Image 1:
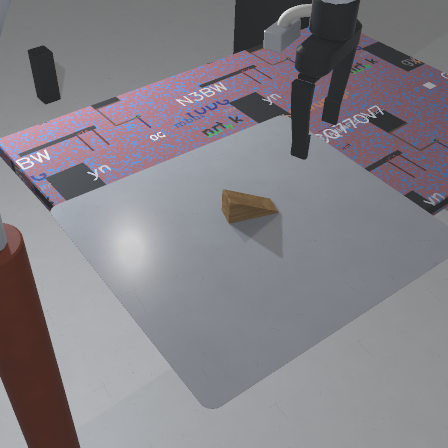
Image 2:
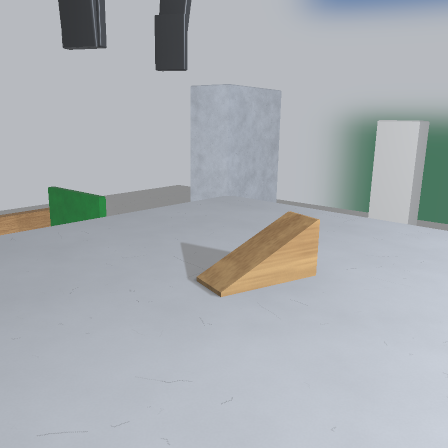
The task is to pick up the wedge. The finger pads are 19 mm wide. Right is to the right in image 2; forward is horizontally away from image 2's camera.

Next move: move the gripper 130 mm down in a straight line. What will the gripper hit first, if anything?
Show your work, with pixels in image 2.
Path of the gripper's tip: (135, 61) to (141, 272)
Height above the table: 136 mm to 6 mm
Nothing is in the way.
Answer: Nothing
